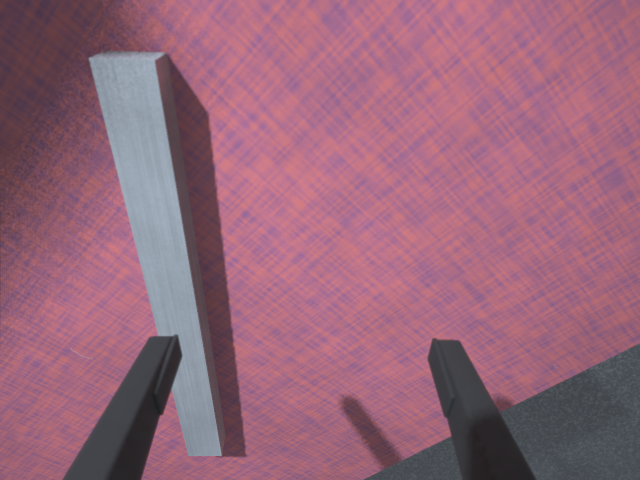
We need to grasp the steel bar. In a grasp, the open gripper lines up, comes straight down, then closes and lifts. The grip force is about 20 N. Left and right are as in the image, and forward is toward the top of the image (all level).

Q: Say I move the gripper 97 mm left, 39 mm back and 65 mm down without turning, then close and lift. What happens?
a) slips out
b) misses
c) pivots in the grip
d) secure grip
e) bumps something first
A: e

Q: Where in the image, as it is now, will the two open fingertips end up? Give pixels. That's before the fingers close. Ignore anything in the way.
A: (26, 299) and (184, 301)

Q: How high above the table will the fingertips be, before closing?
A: 2 mm

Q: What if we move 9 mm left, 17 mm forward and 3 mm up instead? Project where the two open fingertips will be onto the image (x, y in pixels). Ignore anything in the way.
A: (131, 308) and (406, 312)

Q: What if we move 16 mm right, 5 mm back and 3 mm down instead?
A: (239, 347) and (477, 349)

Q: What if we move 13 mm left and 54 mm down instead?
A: (183, 242) and (366, 245)
